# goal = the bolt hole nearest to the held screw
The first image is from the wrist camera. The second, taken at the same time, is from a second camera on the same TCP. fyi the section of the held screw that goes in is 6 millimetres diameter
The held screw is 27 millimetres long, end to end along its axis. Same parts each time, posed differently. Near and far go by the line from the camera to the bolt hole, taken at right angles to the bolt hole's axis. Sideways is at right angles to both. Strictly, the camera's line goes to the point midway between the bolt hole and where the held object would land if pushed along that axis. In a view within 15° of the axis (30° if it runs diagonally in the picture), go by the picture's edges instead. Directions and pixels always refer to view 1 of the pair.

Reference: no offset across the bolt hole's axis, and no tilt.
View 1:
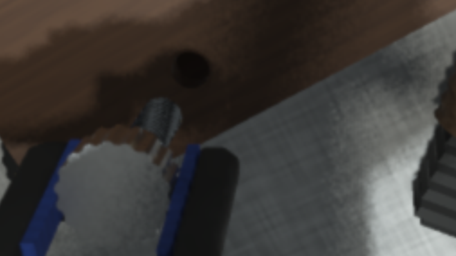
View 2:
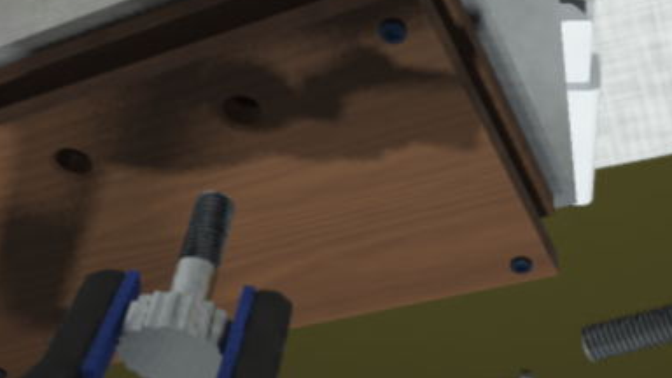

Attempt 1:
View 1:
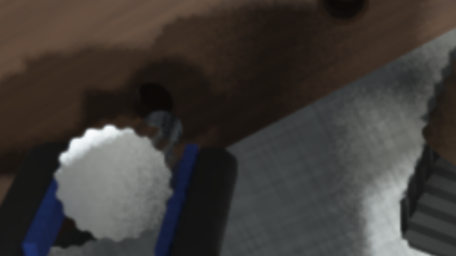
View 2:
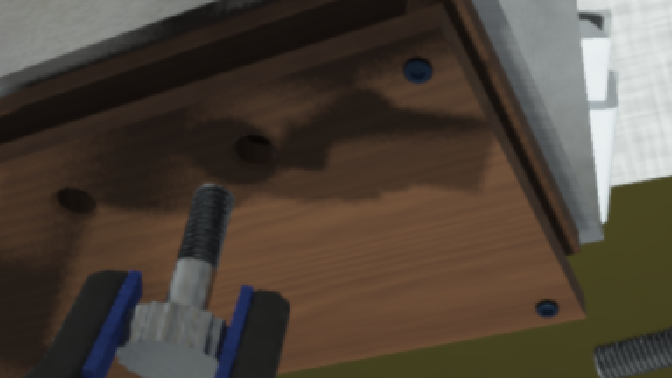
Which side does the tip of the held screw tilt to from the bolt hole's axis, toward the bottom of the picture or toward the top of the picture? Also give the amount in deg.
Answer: down, 8.0°
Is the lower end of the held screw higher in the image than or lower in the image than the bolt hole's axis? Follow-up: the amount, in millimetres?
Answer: 0 mm
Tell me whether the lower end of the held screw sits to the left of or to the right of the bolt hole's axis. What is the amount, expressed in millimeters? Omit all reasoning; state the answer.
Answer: right, 4 mm
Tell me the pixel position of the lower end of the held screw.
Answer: (162, 128)
